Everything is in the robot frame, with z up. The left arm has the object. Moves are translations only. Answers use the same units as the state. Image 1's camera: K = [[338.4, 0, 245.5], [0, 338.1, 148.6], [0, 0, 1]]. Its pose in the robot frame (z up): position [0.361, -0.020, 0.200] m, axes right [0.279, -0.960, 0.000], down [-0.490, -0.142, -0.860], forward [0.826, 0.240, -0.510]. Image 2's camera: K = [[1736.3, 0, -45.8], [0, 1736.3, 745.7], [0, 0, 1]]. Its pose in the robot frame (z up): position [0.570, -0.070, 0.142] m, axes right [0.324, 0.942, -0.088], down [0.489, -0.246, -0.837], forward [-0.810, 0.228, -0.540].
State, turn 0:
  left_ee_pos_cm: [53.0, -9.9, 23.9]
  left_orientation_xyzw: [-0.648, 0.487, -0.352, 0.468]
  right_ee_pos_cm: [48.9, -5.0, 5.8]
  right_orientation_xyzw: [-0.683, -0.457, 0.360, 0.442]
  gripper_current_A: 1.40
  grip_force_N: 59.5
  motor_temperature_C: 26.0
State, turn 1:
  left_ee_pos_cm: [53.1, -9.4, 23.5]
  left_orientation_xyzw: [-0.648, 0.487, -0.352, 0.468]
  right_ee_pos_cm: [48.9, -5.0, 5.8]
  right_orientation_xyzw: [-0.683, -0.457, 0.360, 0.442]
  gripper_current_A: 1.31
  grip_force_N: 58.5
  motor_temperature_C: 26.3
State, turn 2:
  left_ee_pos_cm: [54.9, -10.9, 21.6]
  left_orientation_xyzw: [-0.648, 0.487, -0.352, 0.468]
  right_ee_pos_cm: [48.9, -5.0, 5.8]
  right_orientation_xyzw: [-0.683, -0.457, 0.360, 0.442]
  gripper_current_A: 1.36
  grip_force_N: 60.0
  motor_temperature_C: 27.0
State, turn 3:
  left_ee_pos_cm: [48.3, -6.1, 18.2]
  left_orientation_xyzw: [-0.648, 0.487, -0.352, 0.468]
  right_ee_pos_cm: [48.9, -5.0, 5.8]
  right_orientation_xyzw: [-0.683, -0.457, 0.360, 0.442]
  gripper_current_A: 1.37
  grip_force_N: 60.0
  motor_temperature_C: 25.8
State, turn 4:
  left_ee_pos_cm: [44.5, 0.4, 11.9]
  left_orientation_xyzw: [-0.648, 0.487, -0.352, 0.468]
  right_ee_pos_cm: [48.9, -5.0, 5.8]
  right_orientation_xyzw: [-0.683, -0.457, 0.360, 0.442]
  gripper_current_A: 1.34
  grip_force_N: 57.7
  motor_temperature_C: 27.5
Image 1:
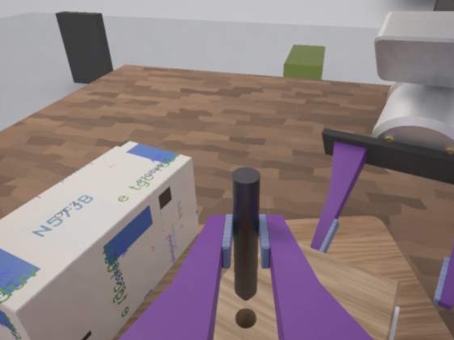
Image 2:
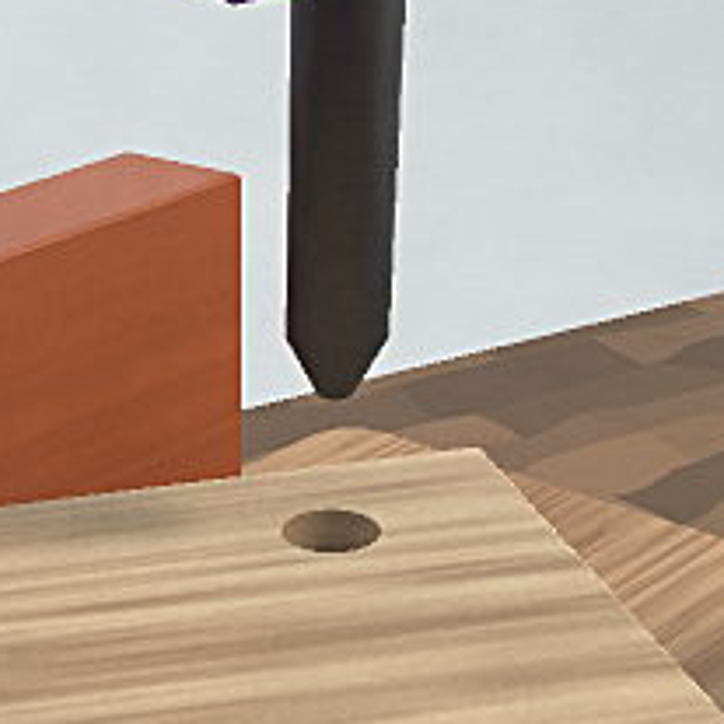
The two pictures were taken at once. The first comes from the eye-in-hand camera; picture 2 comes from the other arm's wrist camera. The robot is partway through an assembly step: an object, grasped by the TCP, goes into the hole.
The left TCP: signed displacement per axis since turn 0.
[-8.5, 10.3, -12.0]
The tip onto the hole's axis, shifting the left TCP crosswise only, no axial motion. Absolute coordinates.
[44.5, 0.4, 11.9]
